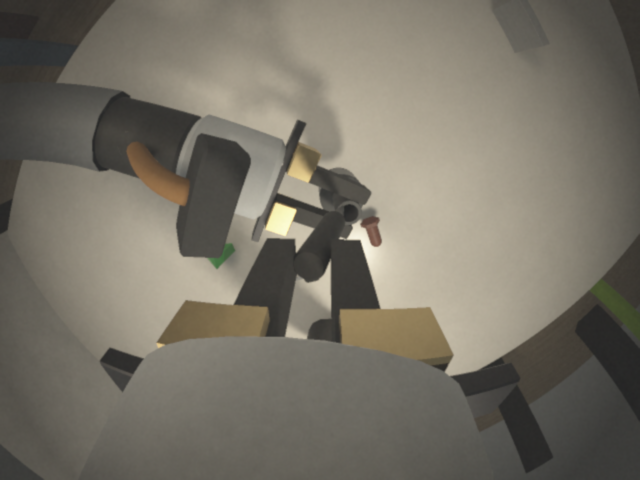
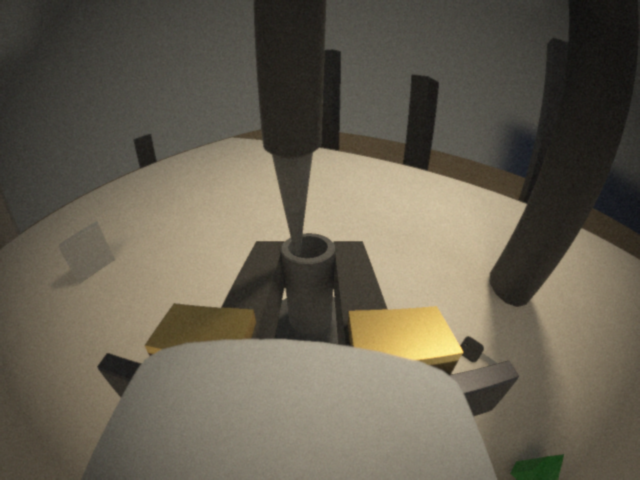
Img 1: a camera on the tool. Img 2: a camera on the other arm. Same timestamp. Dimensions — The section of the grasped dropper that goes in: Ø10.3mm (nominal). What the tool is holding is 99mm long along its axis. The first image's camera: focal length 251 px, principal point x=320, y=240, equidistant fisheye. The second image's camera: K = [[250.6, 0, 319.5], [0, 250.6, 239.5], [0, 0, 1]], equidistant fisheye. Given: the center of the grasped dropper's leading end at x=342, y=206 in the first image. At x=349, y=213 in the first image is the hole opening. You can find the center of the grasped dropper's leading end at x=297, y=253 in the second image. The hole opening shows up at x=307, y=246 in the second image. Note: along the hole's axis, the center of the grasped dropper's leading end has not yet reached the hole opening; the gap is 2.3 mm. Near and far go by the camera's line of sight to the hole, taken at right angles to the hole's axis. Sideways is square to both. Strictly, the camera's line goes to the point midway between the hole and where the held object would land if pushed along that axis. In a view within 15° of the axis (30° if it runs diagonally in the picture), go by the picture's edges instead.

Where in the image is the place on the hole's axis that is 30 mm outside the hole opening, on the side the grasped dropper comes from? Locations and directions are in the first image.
x=355, y=228
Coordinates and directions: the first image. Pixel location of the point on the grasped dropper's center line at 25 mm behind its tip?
x=337, y=215
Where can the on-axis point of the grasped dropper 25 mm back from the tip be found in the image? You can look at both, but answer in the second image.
x=294, y=193
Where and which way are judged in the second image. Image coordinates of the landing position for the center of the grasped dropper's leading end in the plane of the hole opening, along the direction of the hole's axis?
x=297, y=258
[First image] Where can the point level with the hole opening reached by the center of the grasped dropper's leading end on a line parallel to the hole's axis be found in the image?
x=342, y=205
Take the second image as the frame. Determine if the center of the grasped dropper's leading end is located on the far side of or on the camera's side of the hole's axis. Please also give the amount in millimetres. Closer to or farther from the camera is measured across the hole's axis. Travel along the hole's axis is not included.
Camera's side, 7 mm
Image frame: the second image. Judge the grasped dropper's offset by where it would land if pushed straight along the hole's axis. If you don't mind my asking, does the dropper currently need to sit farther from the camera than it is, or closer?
farther
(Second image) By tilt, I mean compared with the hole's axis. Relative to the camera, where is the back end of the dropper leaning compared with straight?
Toward the camera
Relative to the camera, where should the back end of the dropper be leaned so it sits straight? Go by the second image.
Away from the camera
